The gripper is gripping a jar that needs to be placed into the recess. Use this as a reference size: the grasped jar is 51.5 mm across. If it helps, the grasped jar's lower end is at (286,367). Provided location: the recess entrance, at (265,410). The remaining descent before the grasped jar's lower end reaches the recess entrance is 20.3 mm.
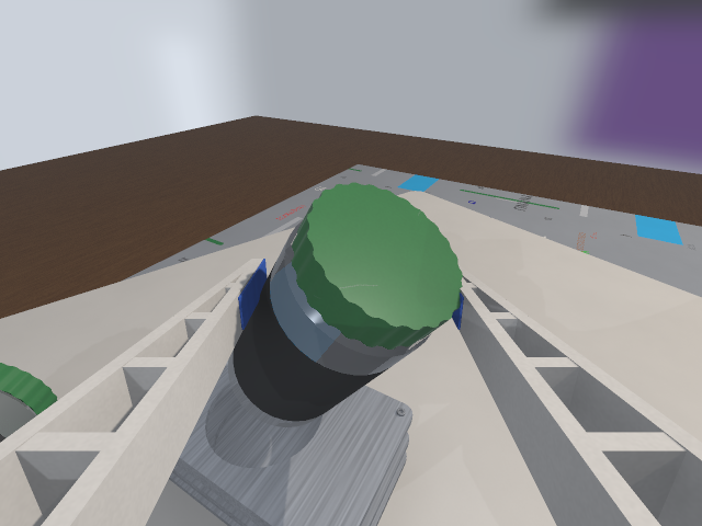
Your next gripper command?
Tilt the jar's rear end 19 degrees left and 26 degrees farther from the camera, pivoting on its bottom. Move the jar 11.8 mm left and 4.1 mm closer to the camera. Then slide it straight in.
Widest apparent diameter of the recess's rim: 123 px
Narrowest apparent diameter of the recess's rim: 95 px
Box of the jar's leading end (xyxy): [232, 320, 334, 423]
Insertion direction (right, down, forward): [0.00, 0.85, 0.53]
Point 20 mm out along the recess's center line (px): (260,381)
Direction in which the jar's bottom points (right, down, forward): [-0.44, 0.56, 0.70]
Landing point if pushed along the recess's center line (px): (289,397)
